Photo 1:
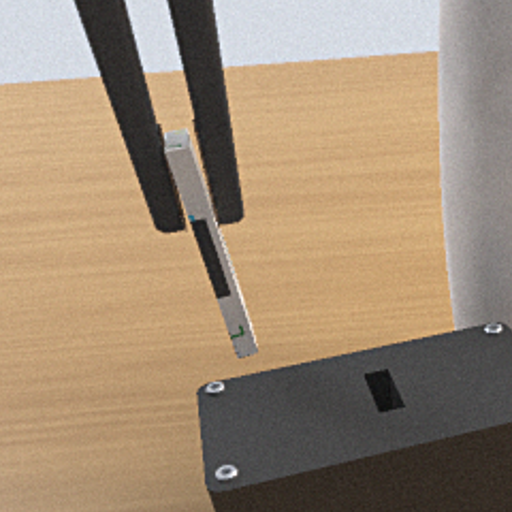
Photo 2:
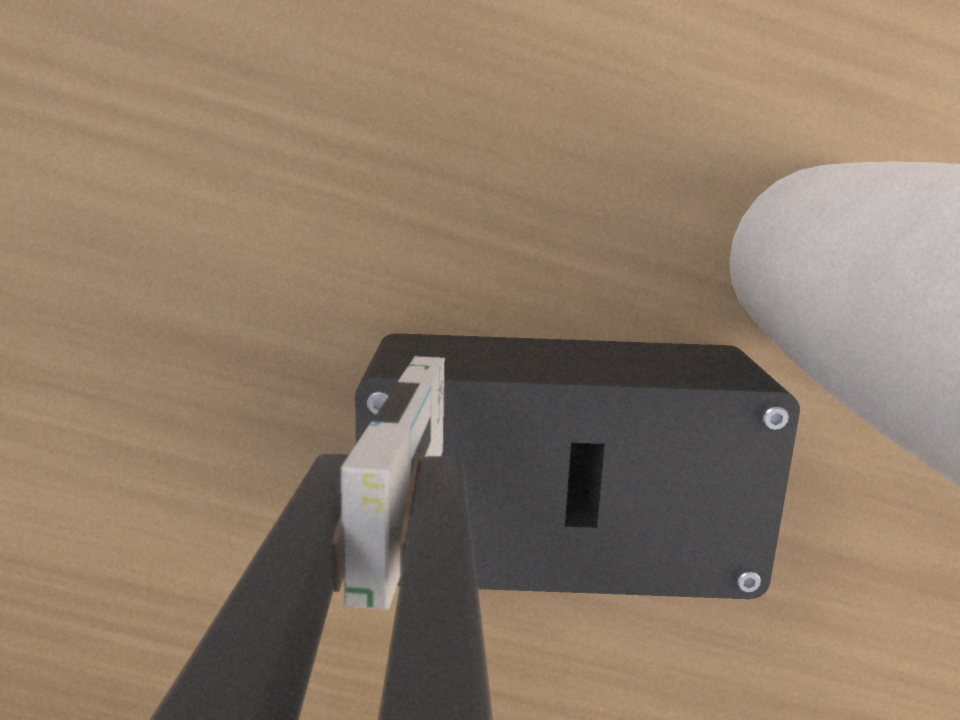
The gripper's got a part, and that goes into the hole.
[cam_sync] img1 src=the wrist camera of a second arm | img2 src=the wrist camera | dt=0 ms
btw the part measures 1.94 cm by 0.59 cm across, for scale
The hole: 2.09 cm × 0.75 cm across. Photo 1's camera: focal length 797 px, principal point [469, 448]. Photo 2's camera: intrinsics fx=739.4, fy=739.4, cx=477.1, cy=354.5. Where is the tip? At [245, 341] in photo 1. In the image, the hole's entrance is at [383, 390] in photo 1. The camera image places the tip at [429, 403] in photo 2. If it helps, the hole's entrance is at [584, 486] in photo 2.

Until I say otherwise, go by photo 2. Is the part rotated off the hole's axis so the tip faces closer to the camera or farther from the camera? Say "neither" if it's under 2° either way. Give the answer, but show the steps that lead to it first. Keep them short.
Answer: Tip at [429, 403]
50 mm back along its center line: [376, 515]
If it were straight, that would be at [400, 534]
The difference has a component of 20.0 px closer to the camera
At about 6.58 px/mm, that's 20.0 / 6.58 = 3.0 mm
Its tail end leans asin(3.0 / 50) = 3° that way, so its tip points farther from the camera
So: Farther

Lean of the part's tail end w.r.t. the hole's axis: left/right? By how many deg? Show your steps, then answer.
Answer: Tip at [429, 403]
50 mm back along its center line: [376, 515]
If it were straight, that would be at [400, 534]
The difference has a component of 21.3 px left
At about 7.33 px/mm, that's 21.3 / 7.33 = 2.9 mm
Its tail end leans asin(2.9 / 50) = 3° that way, so its tip points right
So: Left, 3°

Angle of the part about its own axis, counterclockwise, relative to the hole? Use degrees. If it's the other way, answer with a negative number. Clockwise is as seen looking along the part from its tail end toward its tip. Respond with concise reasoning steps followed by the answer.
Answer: Across its tip, its midline runs from [414, 402] to [443, 404]
Matched to the hole, that would run from [414, 402] to [443, 404]
So it's rolled about 0°
So: 0

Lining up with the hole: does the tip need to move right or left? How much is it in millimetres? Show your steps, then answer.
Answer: Tip at [429, 403], hole at [584, 486]
Gap along the axis ≈ 11.4 mm
Pushed straight in, it lands at [433, 384]
Its miss has a component of 143.9 px left
Scale that way ≈ 4.55 px/mm
Offset = 143.9 / 4.55 = 31.6 mm
So: Right, 31.6 mm

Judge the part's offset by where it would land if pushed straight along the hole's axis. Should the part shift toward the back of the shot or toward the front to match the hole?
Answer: Toward the back

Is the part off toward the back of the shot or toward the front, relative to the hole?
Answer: Toward the front
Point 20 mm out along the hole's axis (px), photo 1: [374, 328]
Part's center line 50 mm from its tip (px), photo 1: [186, 168]
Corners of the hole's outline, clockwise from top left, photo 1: [363, 374], [387, 368], [405, 407], [379, 413]
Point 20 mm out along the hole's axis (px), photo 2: [596, 532]
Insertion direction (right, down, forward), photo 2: [0.02, -0.30, 0.96]
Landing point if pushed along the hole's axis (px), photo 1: [254, 374]
